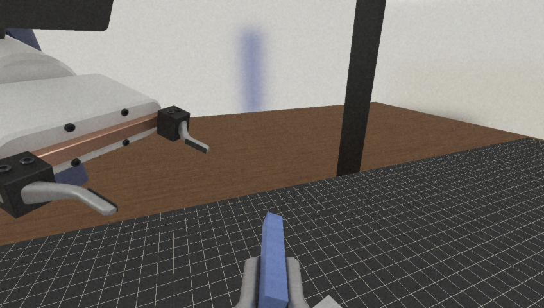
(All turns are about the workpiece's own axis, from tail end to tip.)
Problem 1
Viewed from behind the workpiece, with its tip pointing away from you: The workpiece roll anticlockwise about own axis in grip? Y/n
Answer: no
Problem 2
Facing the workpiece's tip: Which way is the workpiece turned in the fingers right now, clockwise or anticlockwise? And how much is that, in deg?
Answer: anticlockwise, 19°
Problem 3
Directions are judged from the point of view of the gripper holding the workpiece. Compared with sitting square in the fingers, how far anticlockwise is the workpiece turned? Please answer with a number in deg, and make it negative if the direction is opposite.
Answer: -19
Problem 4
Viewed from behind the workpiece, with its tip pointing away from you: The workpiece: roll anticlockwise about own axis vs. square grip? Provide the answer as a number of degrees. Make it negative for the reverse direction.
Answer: -19
